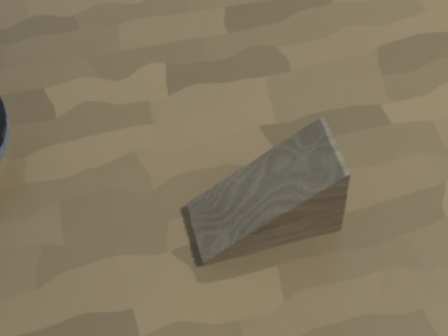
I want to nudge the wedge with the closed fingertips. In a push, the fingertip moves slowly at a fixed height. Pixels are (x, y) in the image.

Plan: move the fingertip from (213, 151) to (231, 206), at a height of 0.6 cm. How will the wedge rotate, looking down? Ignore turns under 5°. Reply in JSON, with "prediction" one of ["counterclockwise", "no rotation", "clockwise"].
{"prediction": "counterclockwise"}
